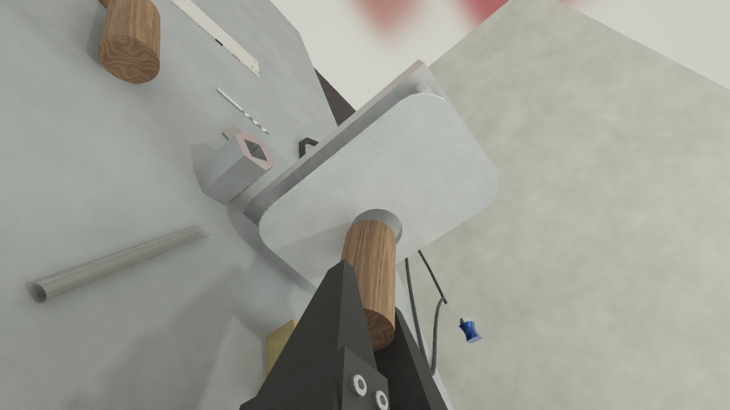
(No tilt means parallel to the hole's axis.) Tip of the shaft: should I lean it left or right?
Left.
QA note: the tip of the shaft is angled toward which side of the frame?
Right
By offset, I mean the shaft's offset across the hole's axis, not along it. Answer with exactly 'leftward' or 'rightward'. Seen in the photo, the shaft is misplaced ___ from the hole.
leftward
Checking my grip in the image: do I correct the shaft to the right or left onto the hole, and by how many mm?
Right, 3.5 mm
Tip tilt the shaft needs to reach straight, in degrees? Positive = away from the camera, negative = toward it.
+3°
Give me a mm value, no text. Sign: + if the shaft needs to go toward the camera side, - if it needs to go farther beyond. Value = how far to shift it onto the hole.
3.0
